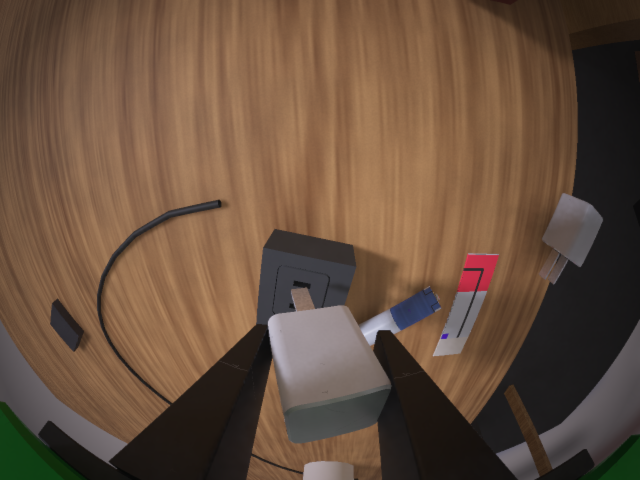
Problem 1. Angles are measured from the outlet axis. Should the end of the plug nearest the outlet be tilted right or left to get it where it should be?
right
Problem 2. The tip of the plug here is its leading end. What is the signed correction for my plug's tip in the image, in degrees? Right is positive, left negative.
18°
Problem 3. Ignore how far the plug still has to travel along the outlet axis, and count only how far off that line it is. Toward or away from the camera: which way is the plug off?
Toward the camera
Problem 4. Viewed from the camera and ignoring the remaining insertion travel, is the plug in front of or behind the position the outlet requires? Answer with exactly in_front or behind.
in_front
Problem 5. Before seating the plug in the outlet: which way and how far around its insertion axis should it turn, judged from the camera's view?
clockwise 10°
